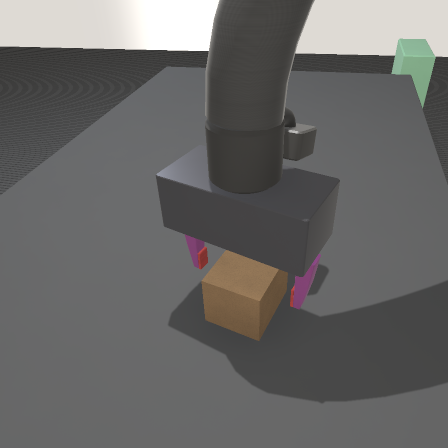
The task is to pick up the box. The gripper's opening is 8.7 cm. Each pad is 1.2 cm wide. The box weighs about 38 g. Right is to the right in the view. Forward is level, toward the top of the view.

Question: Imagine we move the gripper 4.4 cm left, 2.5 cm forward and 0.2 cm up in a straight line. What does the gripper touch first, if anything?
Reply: The box
